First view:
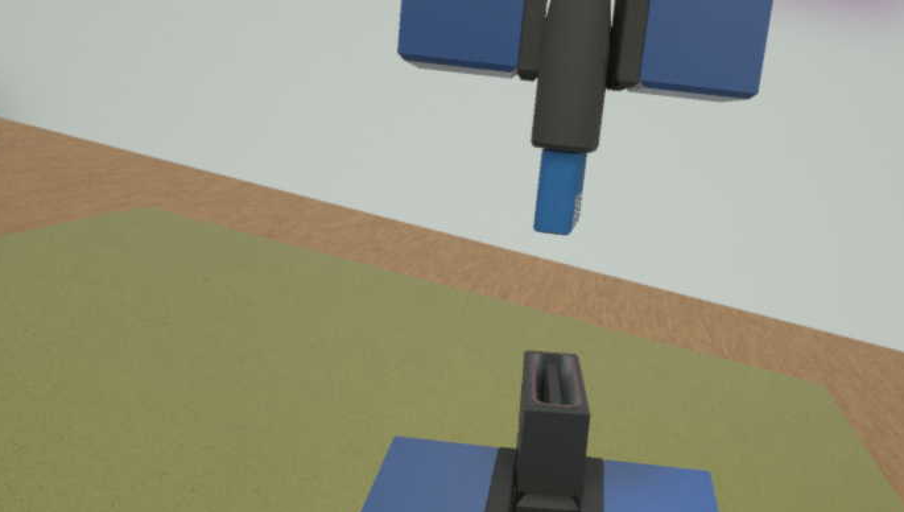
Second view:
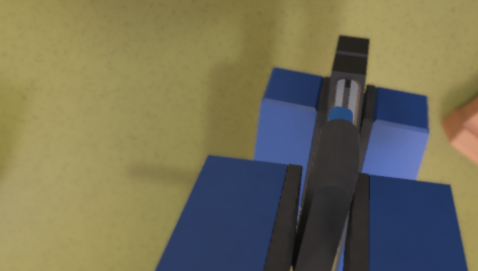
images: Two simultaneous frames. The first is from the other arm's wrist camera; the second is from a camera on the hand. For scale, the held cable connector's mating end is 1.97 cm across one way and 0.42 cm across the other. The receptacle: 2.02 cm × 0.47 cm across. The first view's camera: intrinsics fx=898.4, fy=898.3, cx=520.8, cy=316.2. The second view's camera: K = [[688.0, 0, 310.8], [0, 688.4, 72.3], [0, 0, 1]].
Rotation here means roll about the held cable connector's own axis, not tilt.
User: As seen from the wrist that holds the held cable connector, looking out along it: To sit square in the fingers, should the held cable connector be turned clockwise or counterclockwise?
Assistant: counterclockwise
